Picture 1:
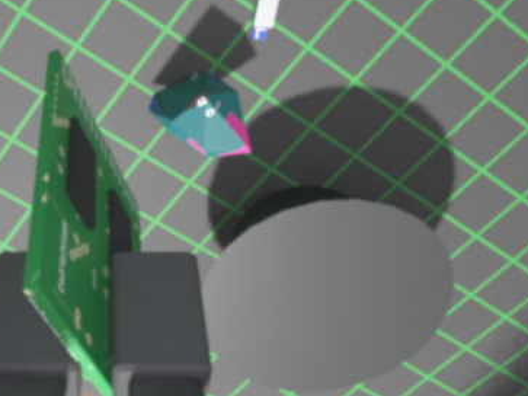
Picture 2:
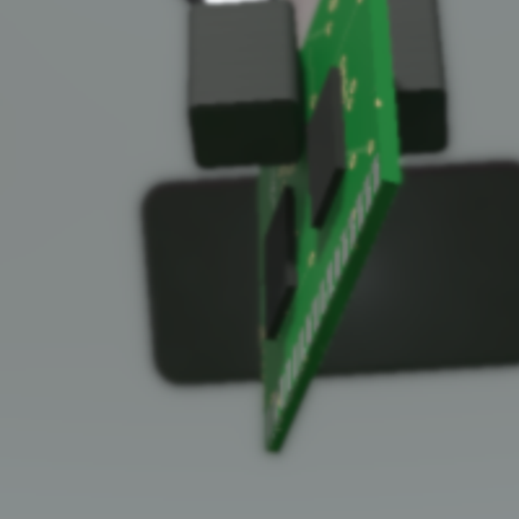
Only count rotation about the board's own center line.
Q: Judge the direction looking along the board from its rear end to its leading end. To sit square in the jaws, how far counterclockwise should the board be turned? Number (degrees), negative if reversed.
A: -21.6
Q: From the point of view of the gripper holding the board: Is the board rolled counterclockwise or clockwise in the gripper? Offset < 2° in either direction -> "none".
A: counterclockwise
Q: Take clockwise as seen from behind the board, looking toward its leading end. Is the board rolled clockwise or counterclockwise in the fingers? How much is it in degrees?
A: counterclockwise, 21.6°
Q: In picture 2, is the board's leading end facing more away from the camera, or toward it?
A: toward
